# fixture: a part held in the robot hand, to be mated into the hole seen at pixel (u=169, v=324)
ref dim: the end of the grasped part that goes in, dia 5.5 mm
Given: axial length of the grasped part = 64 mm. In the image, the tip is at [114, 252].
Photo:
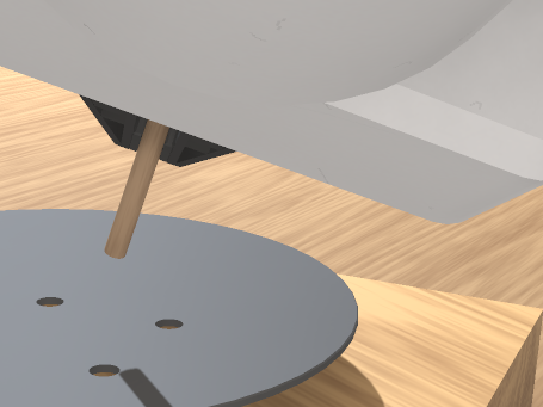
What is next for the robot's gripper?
Swing the part's back end 16° left and 13° away from the camera, pivoting on its tip. Move the part 14 mm right and 6 mm away from the camera. Then guide it straight in.
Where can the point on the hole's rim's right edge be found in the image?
[183, 324]
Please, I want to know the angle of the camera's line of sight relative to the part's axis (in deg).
59°
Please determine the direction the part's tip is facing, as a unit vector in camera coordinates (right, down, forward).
[-0.38, 0.79, 0.47]
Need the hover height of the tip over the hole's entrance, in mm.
22 mm
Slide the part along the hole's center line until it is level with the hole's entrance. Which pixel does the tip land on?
[115, 332]
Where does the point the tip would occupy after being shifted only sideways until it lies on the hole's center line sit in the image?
[170, 246]
